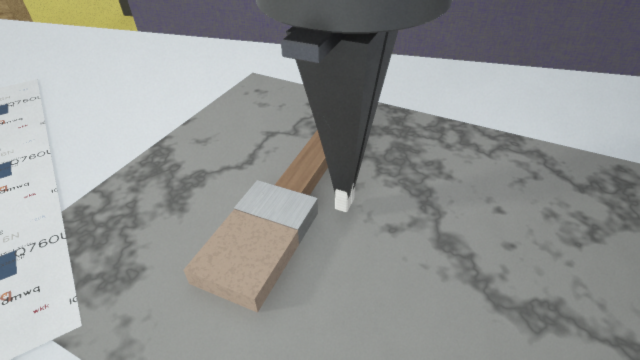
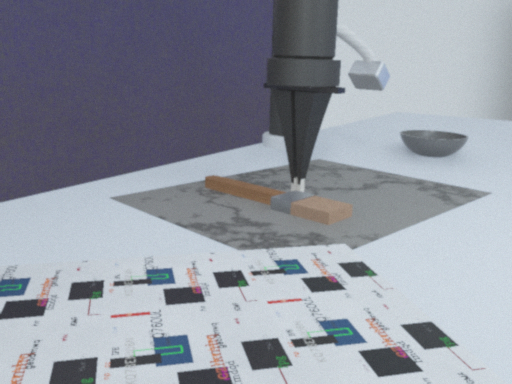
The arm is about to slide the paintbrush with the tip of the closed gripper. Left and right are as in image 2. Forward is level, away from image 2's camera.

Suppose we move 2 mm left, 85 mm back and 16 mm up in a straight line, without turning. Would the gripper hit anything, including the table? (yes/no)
yes
